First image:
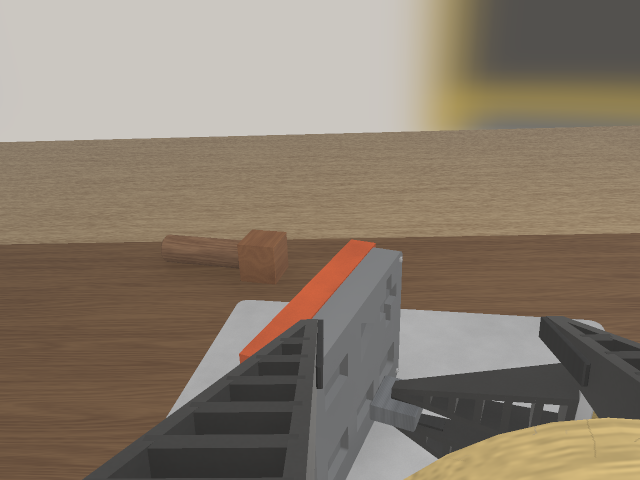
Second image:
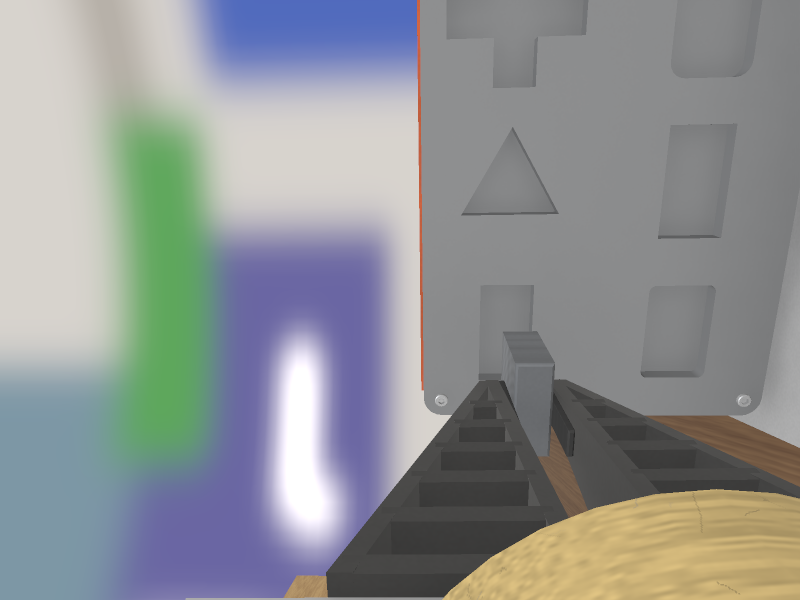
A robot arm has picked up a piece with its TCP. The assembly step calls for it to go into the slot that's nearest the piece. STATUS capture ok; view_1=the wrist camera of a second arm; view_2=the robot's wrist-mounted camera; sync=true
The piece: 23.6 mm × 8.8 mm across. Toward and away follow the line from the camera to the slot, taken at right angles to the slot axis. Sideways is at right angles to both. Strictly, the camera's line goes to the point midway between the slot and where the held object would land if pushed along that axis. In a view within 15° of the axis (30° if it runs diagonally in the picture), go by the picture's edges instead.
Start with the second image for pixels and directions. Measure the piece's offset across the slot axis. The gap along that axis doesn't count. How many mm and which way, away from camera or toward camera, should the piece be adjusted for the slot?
2.6 mm toward the camera.
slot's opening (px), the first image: (336, 381)
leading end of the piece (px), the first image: (377, 396)
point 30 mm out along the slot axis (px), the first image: (393, 396)
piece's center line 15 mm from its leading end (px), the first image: (406, 404)
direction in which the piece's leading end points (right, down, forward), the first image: [-0.91, -0.14, 0.39]
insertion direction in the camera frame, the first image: [-0.91, -0.14, 0.39]
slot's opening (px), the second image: (505, 333)
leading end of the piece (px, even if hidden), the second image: (517, 372)
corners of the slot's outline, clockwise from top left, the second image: (480, 285), (534, 284), (529, 379), (478, 379)
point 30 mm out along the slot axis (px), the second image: (521, 375)
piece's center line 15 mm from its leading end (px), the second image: (527, 398)
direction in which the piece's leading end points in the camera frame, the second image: [0.04, -0.29, 0.96]
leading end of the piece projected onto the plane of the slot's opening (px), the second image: (506, 342)
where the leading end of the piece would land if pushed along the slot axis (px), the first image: (334, 385)

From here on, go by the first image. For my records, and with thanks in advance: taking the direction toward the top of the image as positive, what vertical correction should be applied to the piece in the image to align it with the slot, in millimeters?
+2.0 mm
